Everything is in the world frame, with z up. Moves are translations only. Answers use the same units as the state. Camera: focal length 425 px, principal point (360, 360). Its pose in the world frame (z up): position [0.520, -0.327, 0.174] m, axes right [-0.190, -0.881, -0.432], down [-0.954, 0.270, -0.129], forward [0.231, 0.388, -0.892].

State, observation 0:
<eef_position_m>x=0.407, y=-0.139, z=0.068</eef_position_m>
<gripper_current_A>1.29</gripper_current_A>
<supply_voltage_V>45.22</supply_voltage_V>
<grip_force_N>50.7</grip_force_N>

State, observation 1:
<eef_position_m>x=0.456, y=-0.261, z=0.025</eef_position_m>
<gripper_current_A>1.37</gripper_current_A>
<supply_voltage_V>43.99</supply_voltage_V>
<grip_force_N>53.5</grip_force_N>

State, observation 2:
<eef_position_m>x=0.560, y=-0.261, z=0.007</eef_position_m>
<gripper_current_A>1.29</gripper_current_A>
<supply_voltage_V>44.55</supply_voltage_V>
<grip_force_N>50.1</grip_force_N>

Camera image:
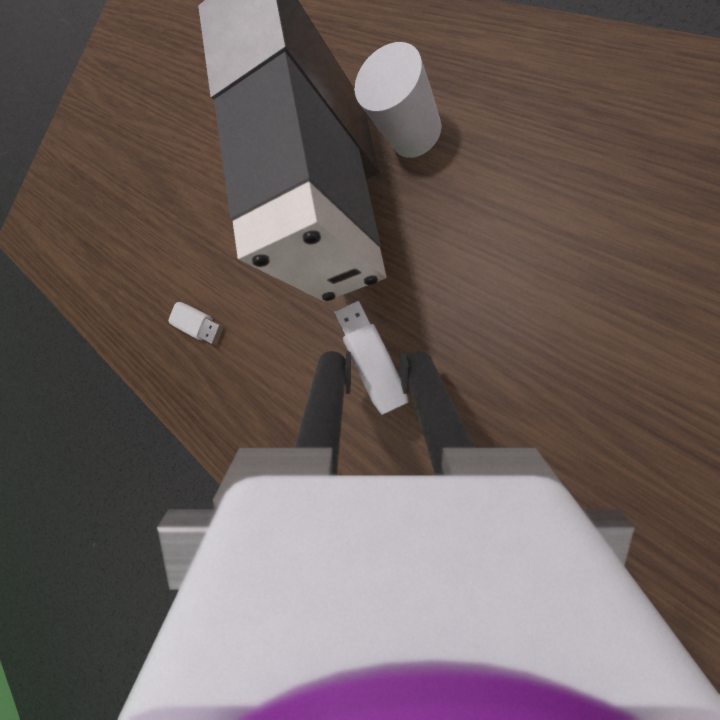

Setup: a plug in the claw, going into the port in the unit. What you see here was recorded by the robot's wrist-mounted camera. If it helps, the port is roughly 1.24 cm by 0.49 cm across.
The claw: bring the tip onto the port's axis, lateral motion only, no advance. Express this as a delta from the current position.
x=0.000, y=-0.006, z=0.010

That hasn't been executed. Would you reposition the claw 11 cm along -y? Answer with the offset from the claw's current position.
x=0.000, y=-0.110, z=0.000

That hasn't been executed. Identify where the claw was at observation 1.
x=0.456, y=-0.261, z=0.025
